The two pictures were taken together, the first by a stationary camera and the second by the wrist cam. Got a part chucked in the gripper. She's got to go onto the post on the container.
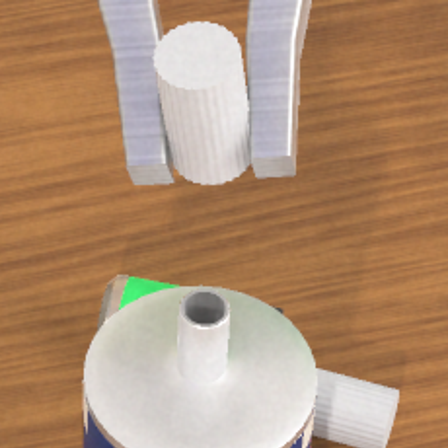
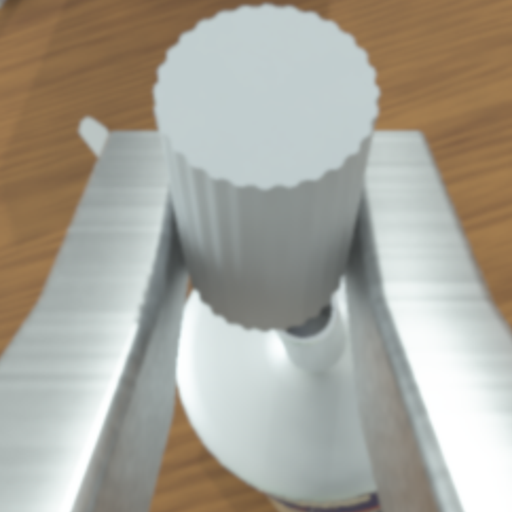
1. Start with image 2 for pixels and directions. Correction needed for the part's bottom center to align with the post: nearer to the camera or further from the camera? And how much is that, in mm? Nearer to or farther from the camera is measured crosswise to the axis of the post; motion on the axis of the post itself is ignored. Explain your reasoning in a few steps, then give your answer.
Image 2: bottom at [266, 255], post at [303, 309]
Image 1: bottom at [212, 151], post at [204, 308]
Let g be the gap along the axis, d the offset away from image 2's camera, and s the offset to the right in image 2
s ≈ -2.0 mm
In image 2 it looks 6.6 mm out along the axis: 0.29 g + 0.96 d + 0.03 s = 6.6
In image 1 it looks 31.2 mm out along the axis: 0.64 g - 0.72 d - 0.28 s = 31.2
Solving: g = 41.6 mm, d = -5.6 mm
=> 5.6 mm further
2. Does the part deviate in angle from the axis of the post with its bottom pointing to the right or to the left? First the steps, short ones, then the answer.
Bottom at [266, 255]
20 mm back along its center line: [266, 156]
If it were straight, that would be at [232, 174]
The difference has a component of 37.4 px to the right
At about 11.89 px/mm, that's 37.4 / 11.89 = 3.1 mm
Its upper end leans asin(3.1 / 20) = 9° that way, so its bottom points to the left
=> left
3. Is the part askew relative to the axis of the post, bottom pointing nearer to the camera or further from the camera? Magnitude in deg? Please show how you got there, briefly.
Bottom at [266, 255]
20 mm back along its center line: [266, 156]
If it were straight, that would be at [232, 174]
The difference has a component of 6.3 px further from the camera
At about 10.54 px/mm, that's 6.3 / 10.54 = 0.6 mm
Its upper end leans asin(0.6 / 20) = 2° that way, so its bottom points nearer to the camera
=> 2° nearer
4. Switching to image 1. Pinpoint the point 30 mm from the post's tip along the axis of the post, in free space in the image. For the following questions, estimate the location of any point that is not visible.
[210, 213]
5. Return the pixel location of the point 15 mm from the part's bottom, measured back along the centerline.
[204, 103]
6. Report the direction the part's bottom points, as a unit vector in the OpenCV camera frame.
[0.08, 0.49, 0.87]
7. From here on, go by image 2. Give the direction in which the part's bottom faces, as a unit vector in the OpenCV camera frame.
[0.00, 0.51, 0.86]
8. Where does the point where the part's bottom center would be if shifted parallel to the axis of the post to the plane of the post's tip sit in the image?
[304, 350]
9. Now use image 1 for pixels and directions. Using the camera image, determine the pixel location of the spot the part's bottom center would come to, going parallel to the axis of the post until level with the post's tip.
[204, 285]
